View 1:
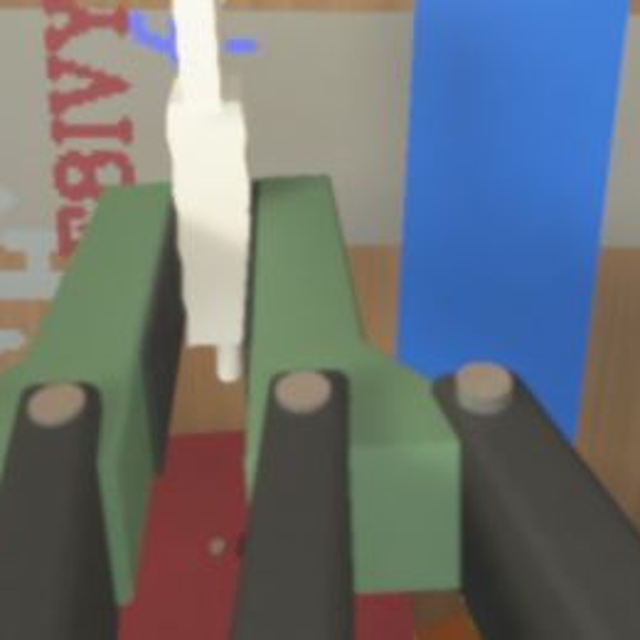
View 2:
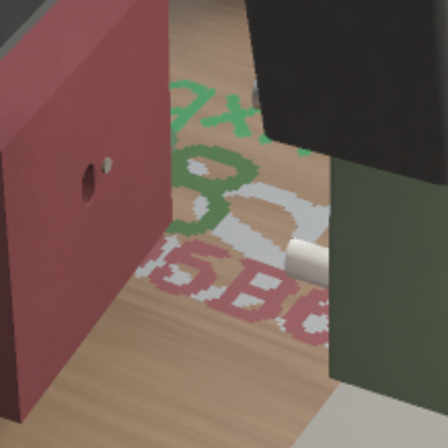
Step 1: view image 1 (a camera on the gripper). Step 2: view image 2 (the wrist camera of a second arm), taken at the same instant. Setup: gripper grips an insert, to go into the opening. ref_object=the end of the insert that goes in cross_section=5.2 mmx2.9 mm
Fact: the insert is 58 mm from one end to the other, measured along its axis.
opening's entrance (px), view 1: (251, 545)
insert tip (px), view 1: (230, 369)
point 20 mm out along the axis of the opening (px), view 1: (237, 424)
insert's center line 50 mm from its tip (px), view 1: (199, 6)
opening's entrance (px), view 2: (88, 185)
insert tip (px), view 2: (289, 257)
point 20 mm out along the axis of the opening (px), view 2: (239, 225)
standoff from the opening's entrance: 26.3 mm
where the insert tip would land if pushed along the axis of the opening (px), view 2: (91, 203)
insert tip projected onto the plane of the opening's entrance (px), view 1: (248, 527)
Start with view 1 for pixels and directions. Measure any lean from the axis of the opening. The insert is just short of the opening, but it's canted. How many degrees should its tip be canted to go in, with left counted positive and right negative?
-2°
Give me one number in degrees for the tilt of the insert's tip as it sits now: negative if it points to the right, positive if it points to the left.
+2°
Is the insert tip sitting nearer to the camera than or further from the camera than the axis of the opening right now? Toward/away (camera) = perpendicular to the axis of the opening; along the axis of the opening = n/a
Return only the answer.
further
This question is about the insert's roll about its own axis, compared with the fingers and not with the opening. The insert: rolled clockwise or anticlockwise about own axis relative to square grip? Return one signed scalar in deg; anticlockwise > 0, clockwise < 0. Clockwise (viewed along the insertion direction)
0
